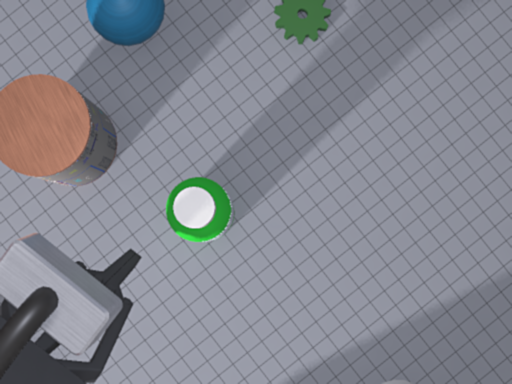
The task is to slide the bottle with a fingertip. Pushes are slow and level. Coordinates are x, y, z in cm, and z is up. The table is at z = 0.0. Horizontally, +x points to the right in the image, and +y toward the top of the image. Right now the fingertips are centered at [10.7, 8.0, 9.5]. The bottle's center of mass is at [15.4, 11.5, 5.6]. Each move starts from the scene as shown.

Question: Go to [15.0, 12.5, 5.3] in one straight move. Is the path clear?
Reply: No.

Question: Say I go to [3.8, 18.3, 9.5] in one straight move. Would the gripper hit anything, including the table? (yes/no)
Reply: yes

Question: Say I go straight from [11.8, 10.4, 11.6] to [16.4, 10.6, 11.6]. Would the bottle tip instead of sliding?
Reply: Yes

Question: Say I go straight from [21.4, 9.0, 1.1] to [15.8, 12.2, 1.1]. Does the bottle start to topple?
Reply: No.

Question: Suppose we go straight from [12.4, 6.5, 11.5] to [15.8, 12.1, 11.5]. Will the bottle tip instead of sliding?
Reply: Yes.

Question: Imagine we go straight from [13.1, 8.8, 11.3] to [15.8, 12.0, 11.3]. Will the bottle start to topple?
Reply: Yes.

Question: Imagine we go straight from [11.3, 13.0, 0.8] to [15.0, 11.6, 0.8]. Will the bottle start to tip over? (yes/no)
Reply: no

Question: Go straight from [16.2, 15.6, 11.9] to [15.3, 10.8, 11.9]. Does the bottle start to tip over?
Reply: Yes.
